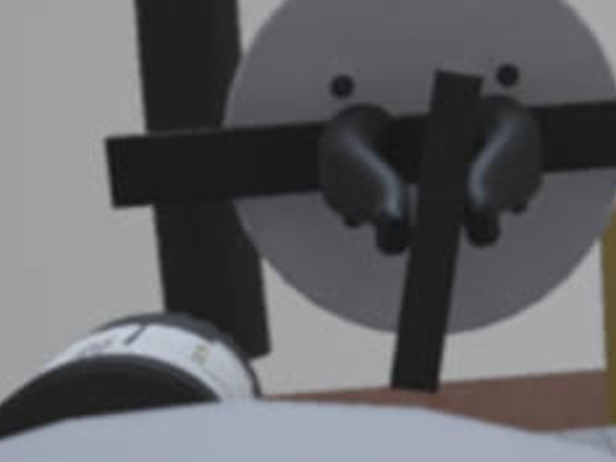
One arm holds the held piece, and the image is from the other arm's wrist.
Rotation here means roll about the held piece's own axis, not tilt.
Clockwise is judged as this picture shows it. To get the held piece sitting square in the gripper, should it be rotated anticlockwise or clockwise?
anticlockwise

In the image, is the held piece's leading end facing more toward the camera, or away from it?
toward
